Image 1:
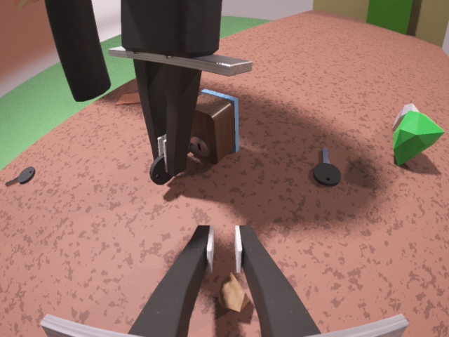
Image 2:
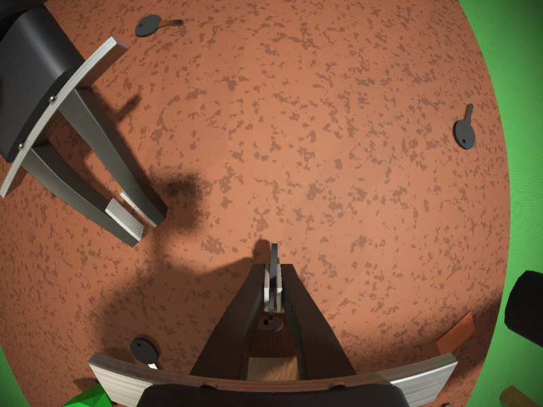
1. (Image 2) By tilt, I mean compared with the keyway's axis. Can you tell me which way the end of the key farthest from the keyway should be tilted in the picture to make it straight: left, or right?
Left
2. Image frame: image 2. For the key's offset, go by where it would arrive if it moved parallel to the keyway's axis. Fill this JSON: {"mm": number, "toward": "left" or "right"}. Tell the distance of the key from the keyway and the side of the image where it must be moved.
{"mm": 2.7, "toward": "left"}
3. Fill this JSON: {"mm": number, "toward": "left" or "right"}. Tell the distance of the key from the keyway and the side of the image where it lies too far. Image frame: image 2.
{"mm": 2.7, "toward": "right"}
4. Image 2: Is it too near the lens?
Yes
